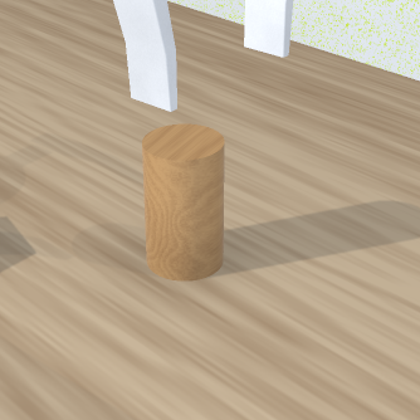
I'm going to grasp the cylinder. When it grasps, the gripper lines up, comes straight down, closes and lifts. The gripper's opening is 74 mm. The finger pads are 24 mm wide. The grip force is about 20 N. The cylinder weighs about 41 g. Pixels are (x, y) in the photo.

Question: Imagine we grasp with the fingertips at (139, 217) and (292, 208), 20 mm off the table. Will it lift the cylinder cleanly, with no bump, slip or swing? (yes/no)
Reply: yes
